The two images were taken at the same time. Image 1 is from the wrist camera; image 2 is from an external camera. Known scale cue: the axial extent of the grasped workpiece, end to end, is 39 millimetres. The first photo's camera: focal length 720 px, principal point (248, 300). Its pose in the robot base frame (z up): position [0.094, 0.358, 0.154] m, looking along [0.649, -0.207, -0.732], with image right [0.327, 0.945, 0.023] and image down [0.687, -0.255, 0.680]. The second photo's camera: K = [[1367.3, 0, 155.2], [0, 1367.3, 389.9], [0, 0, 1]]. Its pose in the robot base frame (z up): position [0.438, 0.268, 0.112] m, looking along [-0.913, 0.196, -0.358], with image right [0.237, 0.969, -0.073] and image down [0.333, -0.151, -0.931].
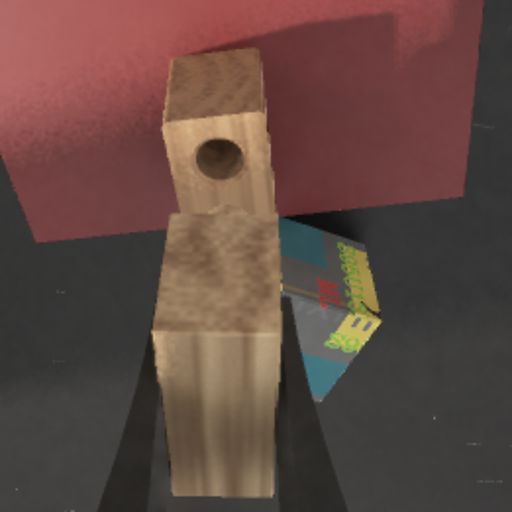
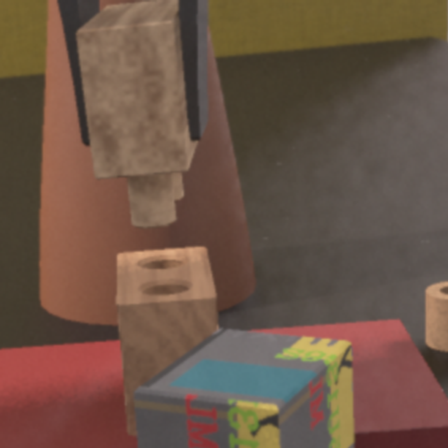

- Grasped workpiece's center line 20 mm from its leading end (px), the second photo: (147, 111)
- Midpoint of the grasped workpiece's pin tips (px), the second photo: (158, 211)
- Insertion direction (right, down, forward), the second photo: [0.07, 0.93, 0.36]
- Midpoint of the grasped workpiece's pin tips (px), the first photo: (228, 260)
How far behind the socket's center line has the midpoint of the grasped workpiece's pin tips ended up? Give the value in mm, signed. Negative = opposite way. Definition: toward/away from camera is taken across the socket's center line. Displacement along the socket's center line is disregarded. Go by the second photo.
-3.8
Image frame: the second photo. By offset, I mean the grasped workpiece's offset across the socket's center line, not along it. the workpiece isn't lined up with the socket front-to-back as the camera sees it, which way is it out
forward, toward the camera
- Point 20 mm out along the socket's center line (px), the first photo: (226, 265)
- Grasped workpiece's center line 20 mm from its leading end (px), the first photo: (224, 336)
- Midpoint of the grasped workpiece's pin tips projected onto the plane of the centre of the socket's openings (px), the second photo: (163, 279)
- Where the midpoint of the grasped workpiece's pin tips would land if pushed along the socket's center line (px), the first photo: (228, 216)
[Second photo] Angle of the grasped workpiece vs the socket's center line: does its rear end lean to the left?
Yes
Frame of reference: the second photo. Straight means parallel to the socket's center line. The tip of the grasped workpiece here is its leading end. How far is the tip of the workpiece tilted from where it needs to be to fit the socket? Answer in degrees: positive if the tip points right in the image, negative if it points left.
+2.2°
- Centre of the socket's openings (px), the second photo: (163, 274)
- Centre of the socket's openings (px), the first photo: (226, 201)
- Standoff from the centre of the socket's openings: 14.1 mm
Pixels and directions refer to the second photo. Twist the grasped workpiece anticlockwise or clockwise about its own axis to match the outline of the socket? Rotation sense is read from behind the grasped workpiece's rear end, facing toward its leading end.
Anticlockwise
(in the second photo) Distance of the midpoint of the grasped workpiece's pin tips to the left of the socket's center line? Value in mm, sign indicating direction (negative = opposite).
+0.1
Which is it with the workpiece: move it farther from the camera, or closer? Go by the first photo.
Move it closer to the camera, 3.8 mm.
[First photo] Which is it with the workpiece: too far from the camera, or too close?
Too far from the camera, 3.8 mm.
